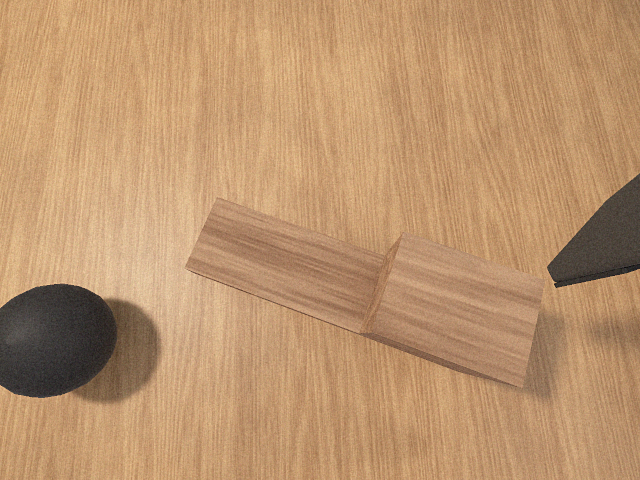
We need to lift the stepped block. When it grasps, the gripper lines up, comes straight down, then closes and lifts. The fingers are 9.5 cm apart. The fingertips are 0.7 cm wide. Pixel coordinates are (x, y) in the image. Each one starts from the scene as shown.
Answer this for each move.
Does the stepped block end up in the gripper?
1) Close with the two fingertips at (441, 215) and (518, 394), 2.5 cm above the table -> No
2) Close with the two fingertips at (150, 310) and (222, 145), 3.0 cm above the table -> No
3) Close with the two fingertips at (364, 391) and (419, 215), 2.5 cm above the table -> Yes
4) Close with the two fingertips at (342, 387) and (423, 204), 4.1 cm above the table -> Yes
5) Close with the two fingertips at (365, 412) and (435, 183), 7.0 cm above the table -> No
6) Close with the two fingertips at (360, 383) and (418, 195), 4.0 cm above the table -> Yes
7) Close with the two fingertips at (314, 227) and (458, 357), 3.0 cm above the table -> No
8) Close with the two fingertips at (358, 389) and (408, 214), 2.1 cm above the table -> Yes
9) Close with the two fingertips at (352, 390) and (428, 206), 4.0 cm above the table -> Yes
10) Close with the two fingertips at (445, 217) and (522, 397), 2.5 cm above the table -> No
